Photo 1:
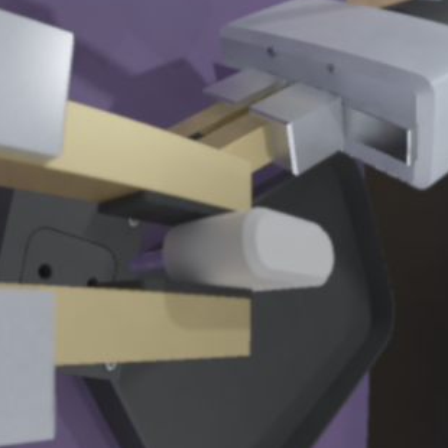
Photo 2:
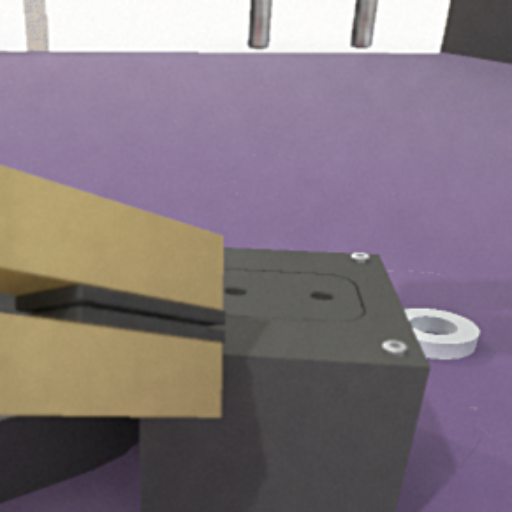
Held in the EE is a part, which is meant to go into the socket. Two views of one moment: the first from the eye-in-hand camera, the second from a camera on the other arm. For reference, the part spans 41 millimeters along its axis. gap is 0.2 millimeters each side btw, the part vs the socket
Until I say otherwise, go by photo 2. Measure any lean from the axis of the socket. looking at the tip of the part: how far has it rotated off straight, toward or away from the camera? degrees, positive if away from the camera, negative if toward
+2.2°
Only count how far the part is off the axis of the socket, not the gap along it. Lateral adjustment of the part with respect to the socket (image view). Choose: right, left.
Left
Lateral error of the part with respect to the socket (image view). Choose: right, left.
Right
